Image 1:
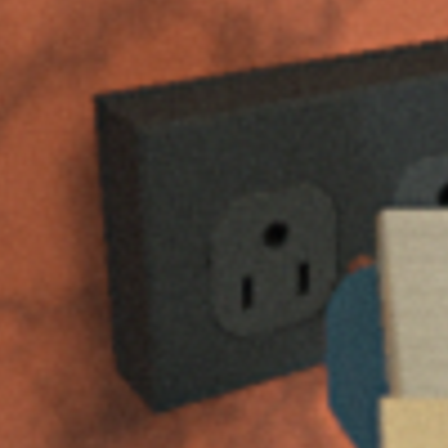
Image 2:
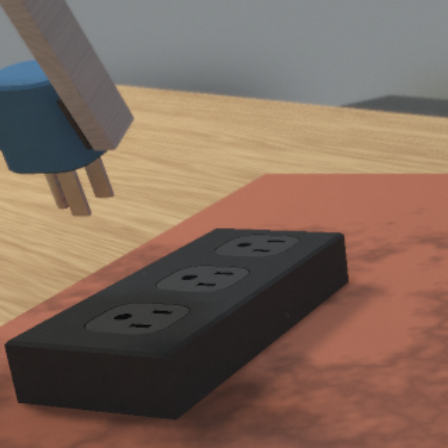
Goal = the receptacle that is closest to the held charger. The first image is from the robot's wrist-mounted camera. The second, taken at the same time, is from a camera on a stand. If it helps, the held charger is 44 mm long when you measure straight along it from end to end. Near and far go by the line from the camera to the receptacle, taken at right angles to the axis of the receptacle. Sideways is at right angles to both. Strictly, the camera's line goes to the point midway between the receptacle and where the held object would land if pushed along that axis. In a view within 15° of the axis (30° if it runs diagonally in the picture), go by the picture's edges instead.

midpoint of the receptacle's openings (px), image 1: (275, 262)
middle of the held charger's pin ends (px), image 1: (361, 300)
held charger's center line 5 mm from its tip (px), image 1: (372, 313)
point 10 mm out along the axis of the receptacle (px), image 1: (301, 282)
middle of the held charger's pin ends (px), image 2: (80, 206)
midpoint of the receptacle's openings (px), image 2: (137, 318)
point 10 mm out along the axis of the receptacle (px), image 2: (132, 289)
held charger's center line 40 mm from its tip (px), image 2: (33, 83)
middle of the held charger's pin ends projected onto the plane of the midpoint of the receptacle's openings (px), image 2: (103, 320)
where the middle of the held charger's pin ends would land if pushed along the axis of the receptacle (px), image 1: (254, 218)
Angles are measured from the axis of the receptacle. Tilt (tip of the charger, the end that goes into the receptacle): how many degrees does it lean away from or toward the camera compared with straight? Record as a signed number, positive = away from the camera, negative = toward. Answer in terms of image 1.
9.8°
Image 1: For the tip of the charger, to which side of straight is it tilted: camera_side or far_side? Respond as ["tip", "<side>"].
["tip", "far_side"]
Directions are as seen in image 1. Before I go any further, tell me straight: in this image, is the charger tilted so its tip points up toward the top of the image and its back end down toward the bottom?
Yes
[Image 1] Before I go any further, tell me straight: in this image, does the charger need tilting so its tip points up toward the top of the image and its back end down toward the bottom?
No
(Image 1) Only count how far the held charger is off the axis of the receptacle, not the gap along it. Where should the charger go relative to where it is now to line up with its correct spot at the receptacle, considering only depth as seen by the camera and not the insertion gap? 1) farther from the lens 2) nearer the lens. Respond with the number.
1
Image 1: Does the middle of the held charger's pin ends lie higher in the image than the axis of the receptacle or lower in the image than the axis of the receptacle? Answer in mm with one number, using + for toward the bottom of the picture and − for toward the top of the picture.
-4.1
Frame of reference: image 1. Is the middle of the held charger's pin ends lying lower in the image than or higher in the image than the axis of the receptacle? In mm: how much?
higher, 4.1 mm
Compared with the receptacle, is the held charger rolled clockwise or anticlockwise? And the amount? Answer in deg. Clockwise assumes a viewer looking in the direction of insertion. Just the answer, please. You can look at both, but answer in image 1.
0.0°
